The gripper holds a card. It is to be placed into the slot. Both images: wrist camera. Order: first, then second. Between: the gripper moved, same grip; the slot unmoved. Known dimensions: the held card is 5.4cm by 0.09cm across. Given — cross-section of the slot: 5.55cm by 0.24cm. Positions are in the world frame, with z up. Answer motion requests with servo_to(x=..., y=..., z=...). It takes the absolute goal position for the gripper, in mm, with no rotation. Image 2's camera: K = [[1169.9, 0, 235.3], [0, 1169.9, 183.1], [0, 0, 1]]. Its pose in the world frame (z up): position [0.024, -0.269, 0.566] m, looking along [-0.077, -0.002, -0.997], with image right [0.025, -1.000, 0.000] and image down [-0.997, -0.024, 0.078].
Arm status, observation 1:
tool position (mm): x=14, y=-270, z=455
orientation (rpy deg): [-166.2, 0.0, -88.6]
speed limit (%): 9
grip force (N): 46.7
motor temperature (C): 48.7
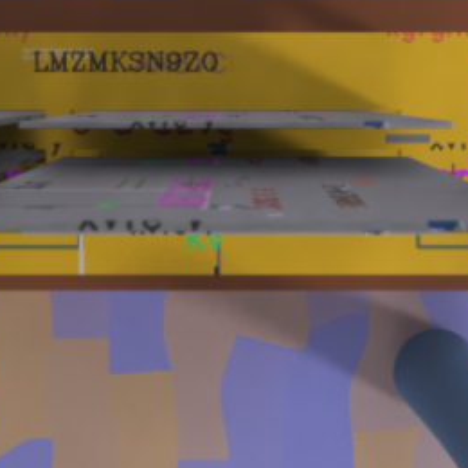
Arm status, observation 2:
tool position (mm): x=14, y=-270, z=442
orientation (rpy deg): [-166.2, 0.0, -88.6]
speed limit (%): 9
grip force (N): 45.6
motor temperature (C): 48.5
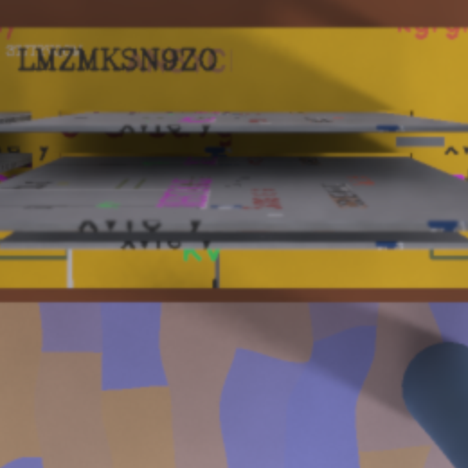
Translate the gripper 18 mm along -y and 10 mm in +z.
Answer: servo_to(x=14, y=-288, z=452)
